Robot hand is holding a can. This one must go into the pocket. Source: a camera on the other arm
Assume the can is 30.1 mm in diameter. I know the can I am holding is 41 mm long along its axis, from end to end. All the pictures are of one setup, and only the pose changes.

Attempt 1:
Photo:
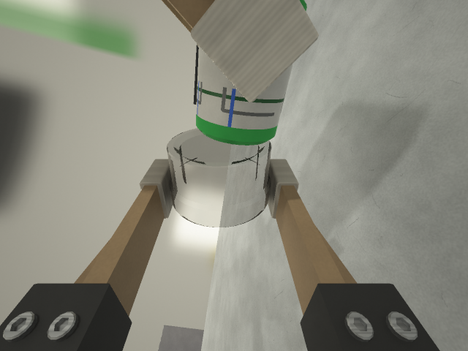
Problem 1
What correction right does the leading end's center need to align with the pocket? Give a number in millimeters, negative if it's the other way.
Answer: -6
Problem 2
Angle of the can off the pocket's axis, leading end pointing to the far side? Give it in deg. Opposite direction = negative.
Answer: -1
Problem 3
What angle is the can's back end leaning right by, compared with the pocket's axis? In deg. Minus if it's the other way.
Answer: 7

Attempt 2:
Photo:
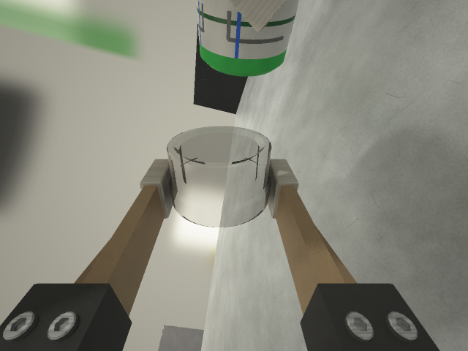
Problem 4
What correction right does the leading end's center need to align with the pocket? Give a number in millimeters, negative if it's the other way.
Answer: -8
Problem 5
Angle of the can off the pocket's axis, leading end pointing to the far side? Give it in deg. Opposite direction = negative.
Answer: 21
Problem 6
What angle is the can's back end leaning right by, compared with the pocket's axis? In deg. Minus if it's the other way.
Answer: 3
